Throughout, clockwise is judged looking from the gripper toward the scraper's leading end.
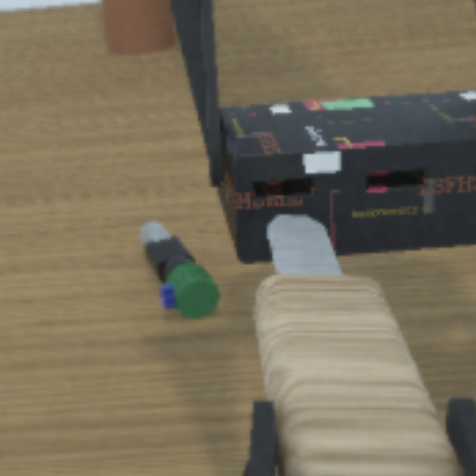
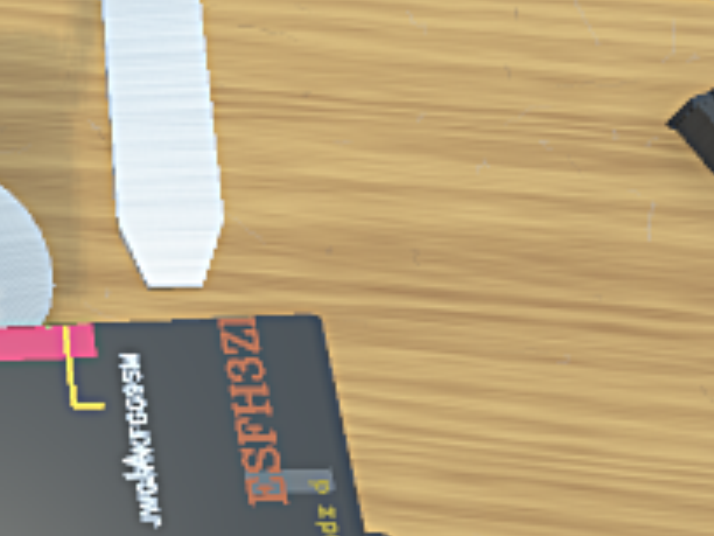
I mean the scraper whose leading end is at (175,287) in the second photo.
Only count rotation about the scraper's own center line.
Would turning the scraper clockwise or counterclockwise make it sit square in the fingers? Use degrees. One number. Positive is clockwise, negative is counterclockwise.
-5
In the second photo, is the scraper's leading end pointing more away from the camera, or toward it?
Toward
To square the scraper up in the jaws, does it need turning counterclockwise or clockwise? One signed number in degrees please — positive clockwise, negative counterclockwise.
-5
